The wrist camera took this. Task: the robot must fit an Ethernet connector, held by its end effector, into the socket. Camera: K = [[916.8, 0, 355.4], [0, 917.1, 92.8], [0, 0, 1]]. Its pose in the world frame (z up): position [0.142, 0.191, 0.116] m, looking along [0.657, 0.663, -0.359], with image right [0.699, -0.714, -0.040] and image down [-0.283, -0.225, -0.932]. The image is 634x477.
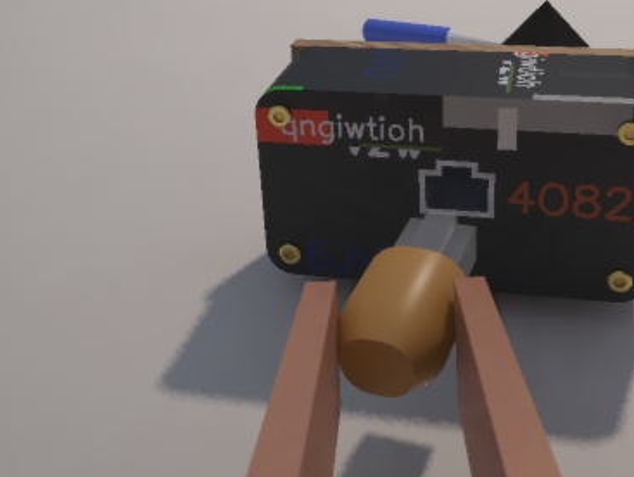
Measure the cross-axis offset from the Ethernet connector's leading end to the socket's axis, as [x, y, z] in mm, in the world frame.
[-0.1, 0.1, -1.6]
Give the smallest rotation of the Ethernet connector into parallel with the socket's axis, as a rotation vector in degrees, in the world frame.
[-1, 1, 8]
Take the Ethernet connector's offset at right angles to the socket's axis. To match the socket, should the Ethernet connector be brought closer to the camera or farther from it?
Farther
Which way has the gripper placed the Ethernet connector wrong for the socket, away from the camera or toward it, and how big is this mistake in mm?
Toward the camera, 1.6 mm.
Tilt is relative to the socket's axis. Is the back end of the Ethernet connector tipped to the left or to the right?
left
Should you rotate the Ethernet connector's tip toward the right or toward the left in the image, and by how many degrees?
Toward the left, 7°
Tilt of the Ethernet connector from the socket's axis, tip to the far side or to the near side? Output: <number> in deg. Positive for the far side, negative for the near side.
-3
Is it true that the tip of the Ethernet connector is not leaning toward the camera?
No
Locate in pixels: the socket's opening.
(456, 193)
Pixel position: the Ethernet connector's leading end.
(443, 237)
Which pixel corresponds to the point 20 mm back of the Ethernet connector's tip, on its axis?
(410, 302)
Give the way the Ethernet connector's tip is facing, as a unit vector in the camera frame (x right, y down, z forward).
[0.34, -0.37, 0.86]
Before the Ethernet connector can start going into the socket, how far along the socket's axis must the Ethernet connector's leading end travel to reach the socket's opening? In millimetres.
19.9 mm
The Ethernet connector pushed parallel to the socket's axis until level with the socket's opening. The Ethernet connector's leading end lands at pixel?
(457, 186)
